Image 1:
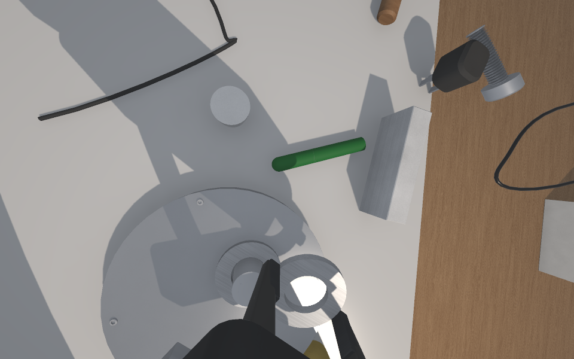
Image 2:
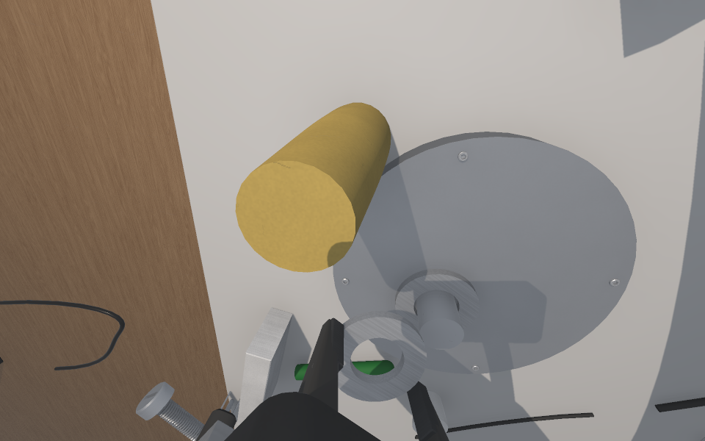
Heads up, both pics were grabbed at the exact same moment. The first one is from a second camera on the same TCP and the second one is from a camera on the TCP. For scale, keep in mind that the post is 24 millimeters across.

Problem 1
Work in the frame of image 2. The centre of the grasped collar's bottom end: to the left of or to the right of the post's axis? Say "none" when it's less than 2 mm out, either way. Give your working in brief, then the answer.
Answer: Leading end at (376, 353), post at (441, 334)
Gap along the axis ≈ 13.6 mm
Pushed straight on, it lands at (377, 332)
Its miss has a component of 63.7 px left
Scale that way ≈ 1.8 px/mm
Offset = 63.7 / 1.8 = 35.4 mm
=> Left
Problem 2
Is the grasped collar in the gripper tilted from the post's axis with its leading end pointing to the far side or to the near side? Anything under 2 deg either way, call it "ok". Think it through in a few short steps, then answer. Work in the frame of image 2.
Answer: Leading end at (376, 353)
10 mm back along its center line: (378, 368)
If it were straight, that would be at (374, 371)
The difference has a component of 2.5 px to the near side
At about 1.37 px/mm, that's 2.5 / 1.37 = 1.8 mm
Its rear end leans asin(1.8 / 10) = 10° that way, so its leading end points to the far side
=> Far side
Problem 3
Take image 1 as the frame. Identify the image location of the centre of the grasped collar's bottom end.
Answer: (305, 288)
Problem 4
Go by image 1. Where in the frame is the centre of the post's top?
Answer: (249, 289)
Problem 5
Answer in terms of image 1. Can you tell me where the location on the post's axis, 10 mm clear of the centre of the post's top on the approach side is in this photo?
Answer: (250, 297)
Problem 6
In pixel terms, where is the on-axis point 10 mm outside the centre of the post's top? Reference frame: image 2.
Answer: (444, 350)
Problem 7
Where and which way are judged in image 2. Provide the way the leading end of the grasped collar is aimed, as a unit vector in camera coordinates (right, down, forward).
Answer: [-0.04, -0.24, 0.97]
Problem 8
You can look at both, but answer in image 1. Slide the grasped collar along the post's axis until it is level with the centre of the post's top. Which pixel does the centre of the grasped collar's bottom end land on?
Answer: (300, 278)
